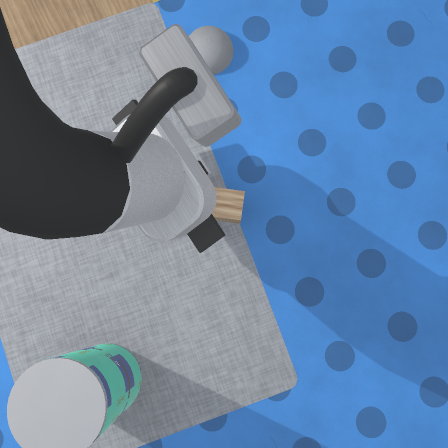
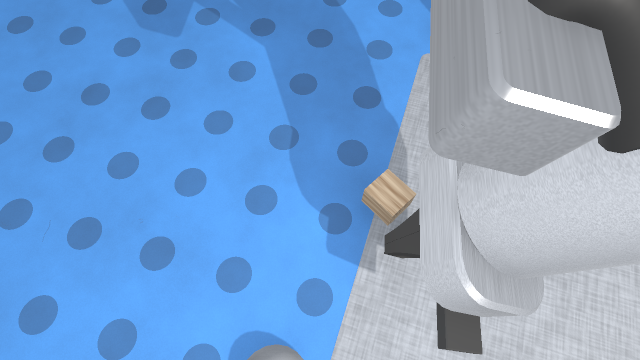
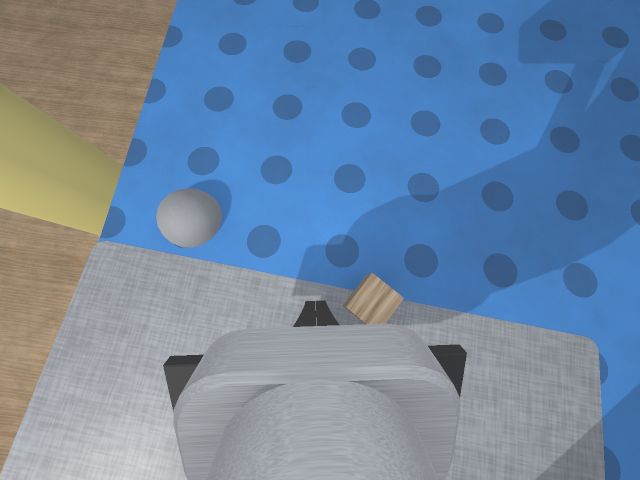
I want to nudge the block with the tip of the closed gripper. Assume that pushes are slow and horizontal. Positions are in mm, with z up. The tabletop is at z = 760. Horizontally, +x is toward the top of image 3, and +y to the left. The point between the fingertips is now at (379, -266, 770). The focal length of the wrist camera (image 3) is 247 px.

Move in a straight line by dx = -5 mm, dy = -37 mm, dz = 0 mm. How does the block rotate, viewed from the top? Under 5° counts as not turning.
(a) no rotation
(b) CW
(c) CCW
c

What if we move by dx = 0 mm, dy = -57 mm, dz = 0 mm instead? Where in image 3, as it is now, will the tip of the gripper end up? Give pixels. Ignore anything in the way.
(409, 310)
